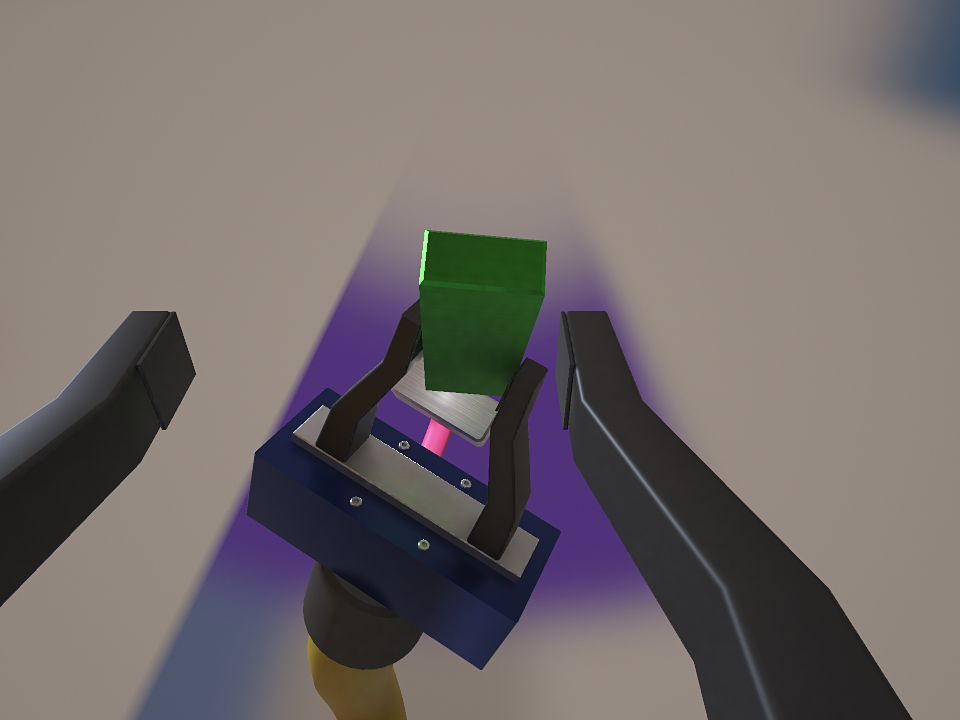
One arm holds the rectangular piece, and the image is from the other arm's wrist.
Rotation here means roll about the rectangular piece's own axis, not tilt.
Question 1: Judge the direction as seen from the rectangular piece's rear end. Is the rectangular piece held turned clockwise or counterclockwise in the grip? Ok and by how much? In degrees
27° clockwise
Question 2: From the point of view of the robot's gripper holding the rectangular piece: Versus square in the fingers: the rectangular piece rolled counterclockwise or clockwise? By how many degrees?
27° clockwise
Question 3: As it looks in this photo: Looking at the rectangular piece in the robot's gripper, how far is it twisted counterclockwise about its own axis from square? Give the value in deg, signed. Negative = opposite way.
27
